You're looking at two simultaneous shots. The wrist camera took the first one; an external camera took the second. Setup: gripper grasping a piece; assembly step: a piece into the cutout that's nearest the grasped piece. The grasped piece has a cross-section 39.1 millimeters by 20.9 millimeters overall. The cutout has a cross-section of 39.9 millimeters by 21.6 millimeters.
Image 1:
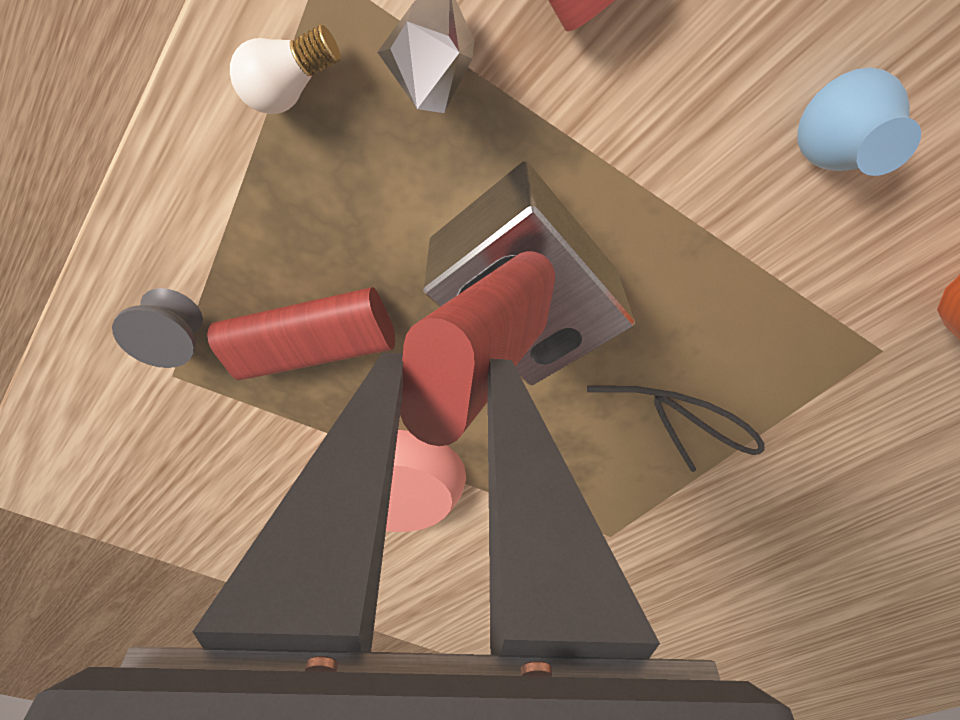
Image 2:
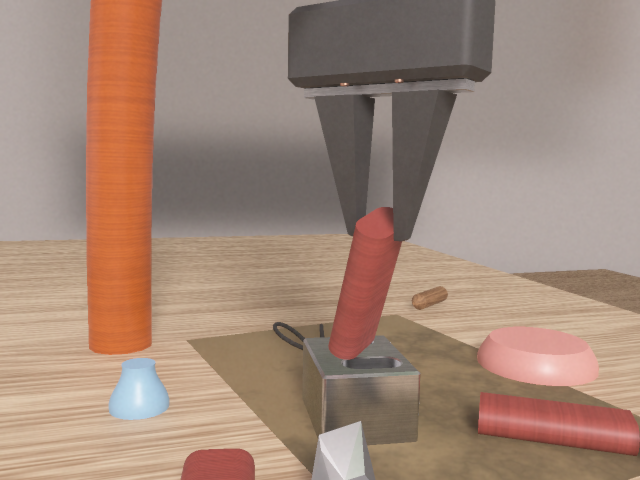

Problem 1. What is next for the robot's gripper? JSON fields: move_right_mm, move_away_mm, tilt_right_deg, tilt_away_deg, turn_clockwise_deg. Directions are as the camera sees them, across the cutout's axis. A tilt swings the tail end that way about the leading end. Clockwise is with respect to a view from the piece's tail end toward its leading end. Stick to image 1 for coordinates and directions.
{"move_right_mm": -12.9, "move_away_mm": 4.5, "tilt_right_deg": 18, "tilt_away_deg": 22, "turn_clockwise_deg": 44}
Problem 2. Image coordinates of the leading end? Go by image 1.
[527, 296]
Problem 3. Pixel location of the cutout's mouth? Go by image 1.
[496, 289]
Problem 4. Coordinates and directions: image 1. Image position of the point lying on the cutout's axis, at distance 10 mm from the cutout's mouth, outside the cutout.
[497, 302]
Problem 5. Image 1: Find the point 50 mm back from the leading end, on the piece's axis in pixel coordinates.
[488, 333]
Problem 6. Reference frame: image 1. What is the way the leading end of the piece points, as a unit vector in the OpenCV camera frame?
[0.34, -0.35, 0.87]
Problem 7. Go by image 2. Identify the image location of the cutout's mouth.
[371, 362]
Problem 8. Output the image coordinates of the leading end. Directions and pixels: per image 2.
[351, 340]
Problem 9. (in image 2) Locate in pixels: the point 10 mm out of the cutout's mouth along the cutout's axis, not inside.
[372, 347]
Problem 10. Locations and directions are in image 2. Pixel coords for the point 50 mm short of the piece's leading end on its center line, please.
[366, 283]
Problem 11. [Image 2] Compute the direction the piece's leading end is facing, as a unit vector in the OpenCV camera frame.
[-0.15, 0.81, 0.56]
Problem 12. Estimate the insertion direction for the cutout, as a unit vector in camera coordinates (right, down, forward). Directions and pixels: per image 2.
[-0.02, 0.99, 0.14]
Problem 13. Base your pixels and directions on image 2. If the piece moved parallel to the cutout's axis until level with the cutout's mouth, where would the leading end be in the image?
[351, 361]
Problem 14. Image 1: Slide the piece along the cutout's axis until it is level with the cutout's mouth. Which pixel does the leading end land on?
[524, 278]
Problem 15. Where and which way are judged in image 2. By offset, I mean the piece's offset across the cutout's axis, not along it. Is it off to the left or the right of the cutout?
left
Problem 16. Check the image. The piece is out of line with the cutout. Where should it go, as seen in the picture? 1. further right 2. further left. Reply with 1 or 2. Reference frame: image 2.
1
